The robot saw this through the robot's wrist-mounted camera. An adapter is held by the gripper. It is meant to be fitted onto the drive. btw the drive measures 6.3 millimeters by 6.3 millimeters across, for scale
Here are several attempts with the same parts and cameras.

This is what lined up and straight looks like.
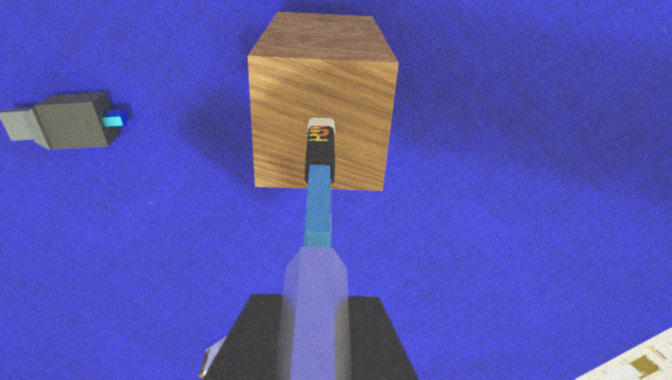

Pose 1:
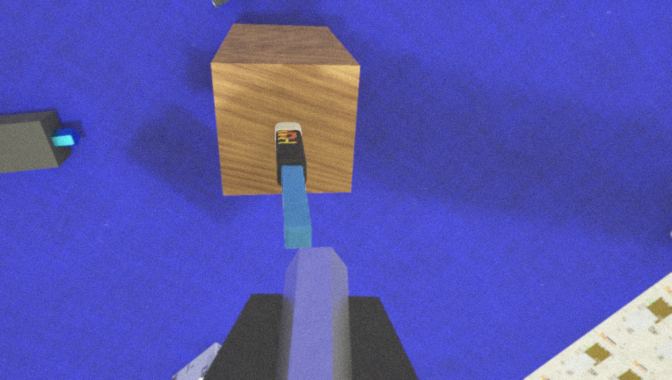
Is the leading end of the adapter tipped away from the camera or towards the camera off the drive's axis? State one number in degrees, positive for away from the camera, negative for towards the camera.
-2

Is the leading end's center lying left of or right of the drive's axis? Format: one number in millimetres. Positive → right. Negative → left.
3.3
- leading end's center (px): (316, 267)
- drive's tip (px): (298, 239)
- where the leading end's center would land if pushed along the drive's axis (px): (312, 241)
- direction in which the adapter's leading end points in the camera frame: [-0.02, -0.51, 0.86]
